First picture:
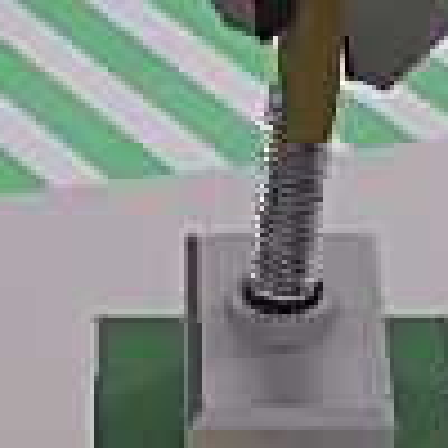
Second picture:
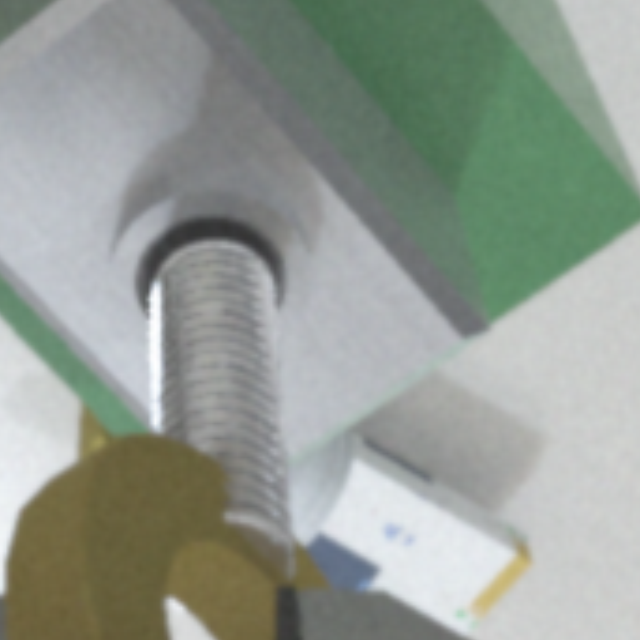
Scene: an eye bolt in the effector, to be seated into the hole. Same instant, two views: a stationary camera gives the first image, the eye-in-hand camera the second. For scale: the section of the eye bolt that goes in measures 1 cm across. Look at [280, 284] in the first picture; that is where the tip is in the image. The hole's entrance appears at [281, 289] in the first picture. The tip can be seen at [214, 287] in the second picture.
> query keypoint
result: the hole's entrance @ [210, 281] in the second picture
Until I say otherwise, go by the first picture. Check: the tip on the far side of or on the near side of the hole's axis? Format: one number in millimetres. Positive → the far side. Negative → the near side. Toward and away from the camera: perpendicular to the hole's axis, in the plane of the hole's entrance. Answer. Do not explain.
0.3
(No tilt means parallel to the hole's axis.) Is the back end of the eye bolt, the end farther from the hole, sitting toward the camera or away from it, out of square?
Away from it
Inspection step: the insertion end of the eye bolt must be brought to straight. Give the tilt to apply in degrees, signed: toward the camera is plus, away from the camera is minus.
-6°
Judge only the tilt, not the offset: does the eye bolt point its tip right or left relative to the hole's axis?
left
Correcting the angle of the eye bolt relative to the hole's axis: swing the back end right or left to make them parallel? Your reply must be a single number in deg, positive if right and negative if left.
-4
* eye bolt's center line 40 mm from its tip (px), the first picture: [309, 35]
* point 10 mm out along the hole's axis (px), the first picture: [283, 233]
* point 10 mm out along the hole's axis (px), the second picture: [213, 346]
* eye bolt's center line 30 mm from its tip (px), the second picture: [222, 553]
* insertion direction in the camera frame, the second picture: [-0.02, -0.41, 0.91]
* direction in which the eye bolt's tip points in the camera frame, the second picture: [-0.02, -0.52, 0.85]
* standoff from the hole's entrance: 0.7 mm
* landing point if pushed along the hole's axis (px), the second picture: [213, 283]
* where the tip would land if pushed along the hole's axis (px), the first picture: [280, 288]
